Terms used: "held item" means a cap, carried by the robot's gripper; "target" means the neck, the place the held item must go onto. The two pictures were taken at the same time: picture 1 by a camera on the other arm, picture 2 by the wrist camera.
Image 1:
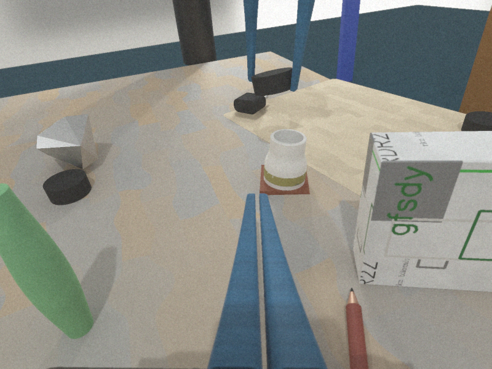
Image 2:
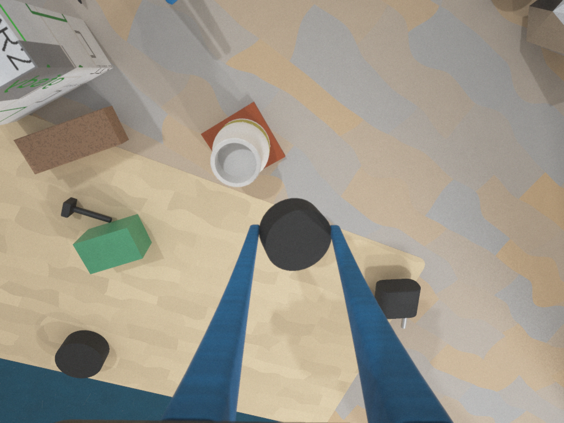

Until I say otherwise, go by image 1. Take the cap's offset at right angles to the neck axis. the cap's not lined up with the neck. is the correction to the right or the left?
to the right

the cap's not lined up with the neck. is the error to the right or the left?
to the left

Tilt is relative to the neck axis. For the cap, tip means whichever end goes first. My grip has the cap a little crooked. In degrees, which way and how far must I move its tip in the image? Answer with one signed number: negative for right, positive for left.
15°

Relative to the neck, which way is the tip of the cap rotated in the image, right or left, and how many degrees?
Right, 15 degrees

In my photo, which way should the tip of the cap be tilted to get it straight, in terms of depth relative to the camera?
Away from the camera

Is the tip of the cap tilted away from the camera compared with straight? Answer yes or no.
no

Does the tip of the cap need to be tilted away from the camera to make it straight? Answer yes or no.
yes

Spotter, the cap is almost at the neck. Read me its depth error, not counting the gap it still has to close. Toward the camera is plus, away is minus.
-41.5 mm
